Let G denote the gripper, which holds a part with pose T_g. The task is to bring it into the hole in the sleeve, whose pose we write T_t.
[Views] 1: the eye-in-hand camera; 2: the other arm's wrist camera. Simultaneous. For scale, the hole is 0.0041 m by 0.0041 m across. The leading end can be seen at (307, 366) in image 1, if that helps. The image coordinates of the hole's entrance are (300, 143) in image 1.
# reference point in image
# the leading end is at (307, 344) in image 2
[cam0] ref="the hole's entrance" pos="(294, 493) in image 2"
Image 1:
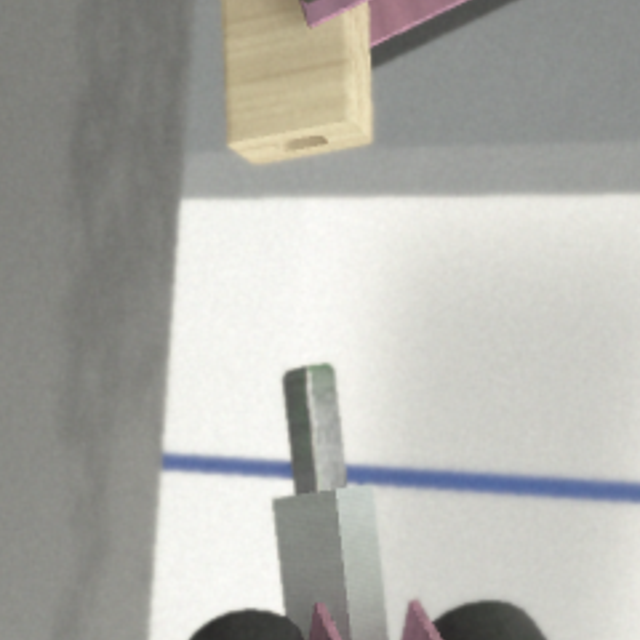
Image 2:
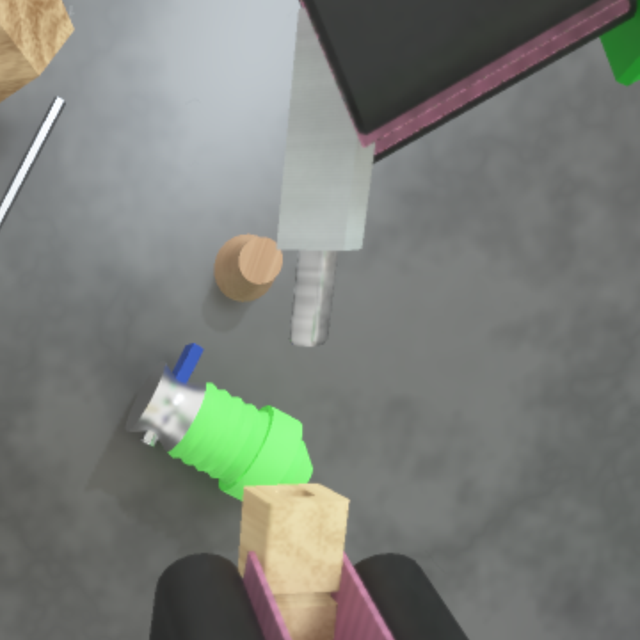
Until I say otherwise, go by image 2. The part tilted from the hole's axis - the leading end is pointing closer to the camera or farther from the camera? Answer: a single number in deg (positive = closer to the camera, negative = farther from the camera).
-3.8
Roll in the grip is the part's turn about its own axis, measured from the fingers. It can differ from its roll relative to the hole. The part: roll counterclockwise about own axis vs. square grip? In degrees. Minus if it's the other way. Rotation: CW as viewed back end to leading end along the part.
-24.4
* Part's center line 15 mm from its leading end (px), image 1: (326, 542)
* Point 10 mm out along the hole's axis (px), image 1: (305, 268)
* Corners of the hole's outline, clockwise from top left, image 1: (270, 143), (320, 134), (330, 143), (281, 152)
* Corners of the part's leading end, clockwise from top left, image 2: (290, 344), (303, 341), (325, 344), (312, 346)
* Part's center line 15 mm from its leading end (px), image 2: (323, 206)
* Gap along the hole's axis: 0.0180 m
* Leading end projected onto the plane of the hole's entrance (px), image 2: (294, 493)
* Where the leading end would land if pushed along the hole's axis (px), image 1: (299, 143)
